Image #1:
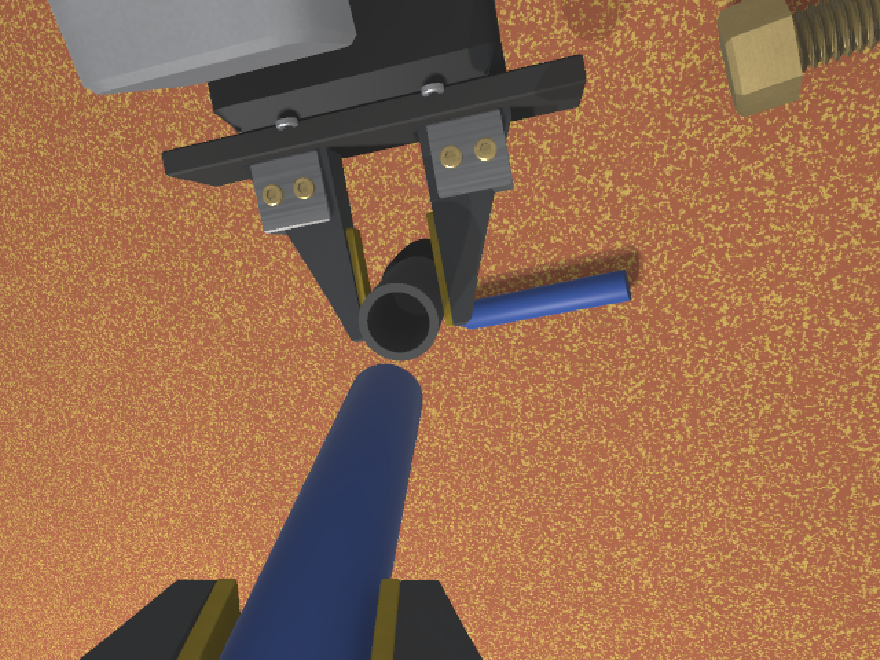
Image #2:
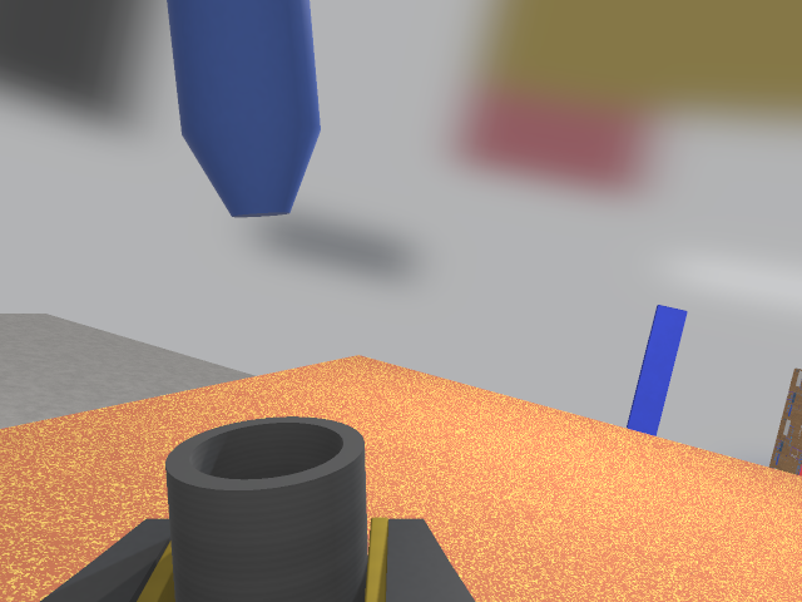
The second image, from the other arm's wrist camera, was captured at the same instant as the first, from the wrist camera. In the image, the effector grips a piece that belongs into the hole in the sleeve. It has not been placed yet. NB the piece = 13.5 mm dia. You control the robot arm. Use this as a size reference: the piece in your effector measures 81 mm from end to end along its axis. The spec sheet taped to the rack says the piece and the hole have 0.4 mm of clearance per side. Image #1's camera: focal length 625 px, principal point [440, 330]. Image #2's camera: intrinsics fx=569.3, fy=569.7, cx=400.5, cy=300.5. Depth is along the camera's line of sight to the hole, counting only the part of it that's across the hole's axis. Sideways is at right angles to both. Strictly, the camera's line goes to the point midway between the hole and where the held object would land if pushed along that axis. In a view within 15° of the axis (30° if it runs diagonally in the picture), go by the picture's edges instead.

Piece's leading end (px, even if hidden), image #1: [391, 381]
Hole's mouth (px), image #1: [398, 322]
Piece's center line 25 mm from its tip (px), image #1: [372, 441]
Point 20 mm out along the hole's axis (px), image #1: [381, 350]
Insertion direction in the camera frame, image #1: [0.10, -0.29, 0.95]
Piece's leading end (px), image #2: [261, 215]
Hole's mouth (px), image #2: [268, 447]
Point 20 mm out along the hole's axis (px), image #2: [258, 237]
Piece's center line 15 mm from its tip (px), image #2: [246, 61]
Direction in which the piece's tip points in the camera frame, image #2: [0.07, 0.99, 0.11]
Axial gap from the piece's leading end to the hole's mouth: 22.2 mm
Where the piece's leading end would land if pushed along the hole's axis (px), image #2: [271, 426]
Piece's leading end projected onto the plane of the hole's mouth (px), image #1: [408, 346]
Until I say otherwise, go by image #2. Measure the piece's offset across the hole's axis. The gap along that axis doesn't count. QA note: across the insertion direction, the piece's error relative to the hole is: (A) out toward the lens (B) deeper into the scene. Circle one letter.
B
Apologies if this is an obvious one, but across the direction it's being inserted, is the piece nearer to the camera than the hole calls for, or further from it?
further
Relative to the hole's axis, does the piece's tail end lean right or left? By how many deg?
3 degrees left
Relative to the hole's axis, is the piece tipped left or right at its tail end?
Left
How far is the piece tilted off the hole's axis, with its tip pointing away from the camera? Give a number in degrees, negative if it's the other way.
-1
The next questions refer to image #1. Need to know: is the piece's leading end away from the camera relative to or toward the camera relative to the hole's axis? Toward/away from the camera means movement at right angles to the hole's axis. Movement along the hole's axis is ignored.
Away
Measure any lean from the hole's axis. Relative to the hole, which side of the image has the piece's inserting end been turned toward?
Left
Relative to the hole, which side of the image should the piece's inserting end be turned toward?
Right
